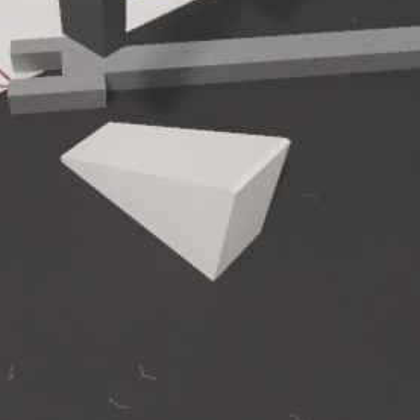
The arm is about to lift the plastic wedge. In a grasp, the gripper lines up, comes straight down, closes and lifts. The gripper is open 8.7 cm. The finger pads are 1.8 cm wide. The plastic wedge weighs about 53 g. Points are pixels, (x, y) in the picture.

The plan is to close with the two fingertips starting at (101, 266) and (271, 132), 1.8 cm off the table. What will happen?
It's held firmly, and lifts cleanly.
